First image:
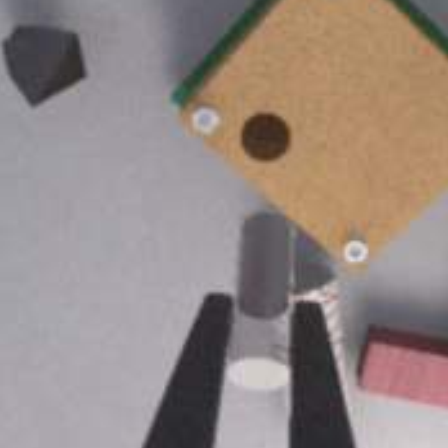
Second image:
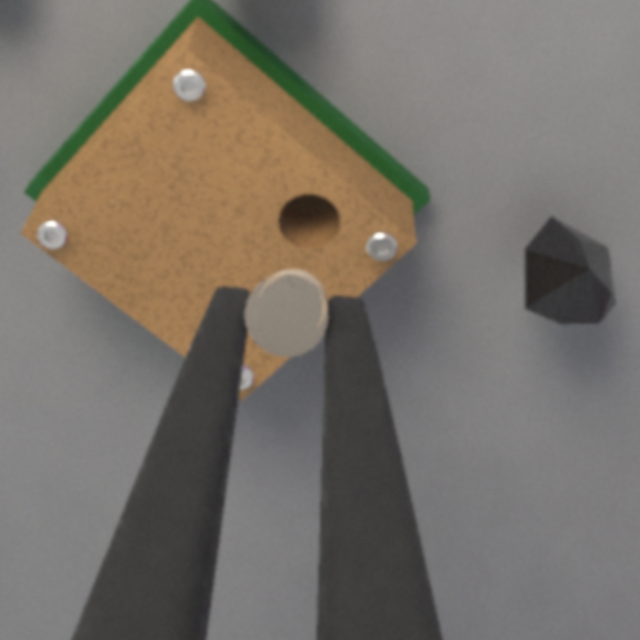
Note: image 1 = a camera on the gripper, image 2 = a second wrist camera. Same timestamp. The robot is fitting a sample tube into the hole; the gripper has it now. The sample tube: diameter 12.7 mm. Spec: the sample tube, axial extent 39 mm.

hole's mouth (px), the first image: (265, 137)
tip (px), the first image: (266, 223)
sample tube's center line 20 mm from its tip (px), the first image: (262, 295)
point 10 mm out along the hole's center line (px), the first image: (264, 148)
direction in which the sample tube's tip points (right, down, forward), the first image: [0.05, -0.79, 0.61]
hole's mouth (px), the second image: (309, 221)
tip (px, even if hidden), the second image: (293, 303)
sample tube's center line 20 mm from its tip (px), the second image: (290, 308)
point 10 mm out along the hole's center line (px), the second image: (308, 243)
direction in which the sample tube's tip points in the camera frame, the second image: [0.04, 0.00, 1.00]
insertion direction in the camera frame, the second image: [0.05, -0.47, 0.88]
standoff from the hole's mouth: 45.8 mm
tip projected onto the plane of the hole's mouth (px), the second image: (301, 195)
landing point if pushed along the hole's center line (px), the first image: (272, 160)
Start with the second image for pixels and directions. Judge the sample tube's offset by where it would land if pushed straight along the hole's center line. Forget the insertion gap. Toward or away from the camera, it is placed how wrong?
Too much toward the camera
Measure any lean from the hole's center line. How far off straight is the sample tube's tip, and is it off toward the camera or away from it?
28°, away from the camera
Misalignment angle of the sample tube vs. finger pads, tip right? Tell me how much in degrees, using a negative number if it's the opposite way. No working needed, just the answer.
1
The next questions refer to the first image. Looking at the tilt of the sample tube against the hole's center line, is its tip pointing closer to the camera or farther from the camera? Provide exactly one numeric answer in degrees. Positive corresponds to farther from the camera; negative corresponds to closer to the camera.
-28
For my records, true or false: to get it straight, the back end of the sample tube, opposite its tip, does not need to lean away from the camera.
True
